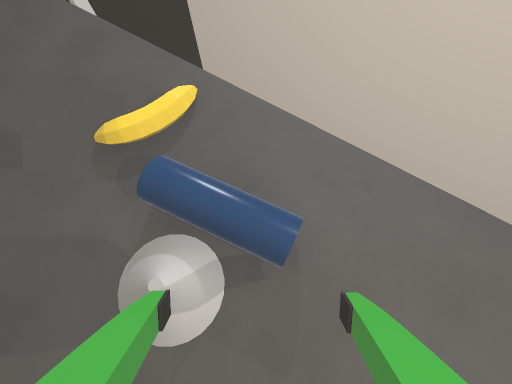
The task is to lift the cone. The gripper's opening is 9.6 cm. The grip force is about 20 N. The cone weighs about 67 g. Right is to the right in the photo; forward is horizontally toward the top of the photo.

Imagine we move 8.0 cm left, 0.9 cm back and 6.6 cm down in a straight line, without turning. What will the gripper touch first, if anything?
The table
